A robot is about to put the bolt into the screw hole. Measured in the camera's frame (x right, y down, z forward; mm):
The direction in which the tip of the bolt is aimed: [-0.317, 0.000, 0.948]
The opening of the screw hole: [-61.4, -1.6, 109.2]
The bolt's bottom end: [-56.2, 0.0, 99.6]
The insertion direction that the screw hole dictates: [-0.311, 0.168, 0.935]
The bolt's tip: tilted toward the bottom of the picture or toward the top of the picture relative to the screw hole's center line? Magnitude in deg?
10° up

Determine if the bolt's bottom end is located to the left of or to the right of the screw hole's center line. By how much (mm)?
2.1 mm right

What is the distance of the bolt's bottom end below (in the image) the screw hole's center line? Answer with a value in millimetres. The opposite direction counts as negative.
3.3
